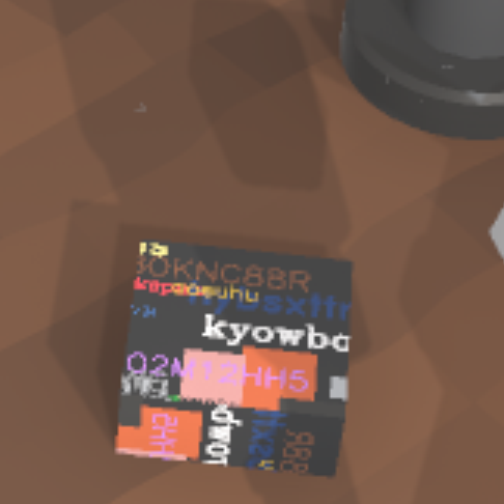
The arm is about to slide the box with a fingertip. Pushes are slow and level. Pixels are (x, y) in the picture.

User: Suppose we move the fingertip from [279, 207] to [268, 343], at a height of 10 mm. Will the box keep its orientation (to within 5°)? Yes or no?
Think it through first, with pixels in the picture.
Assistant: In the picture, it goes mostly down.
The center of mass is at [236, 355]. Projected to the push's height, it's at [234, 364].
The push's line passes right of the center of mass.
Pushing down, right of the center of mass, turns it clockwise.
Answer: No
